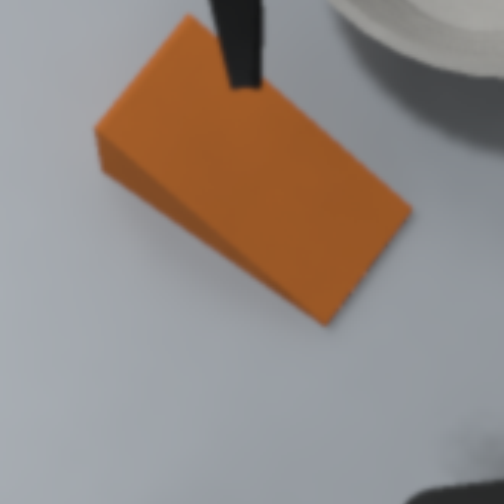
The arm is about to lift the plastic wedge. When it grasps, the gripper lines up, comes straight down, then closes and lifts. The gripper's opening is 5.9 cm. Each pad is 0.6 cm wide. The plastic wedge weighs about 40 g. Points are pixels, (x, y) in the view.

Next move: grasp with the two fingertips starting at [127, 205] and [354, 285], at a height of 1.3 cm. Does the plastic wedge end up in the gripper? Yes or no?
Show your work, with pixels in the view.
Way in: clear.
The fingers overlap it by 0.6 cm from their tips.
They meet a corner or a slope.
That's too steep for friction to hold.
Answer: No
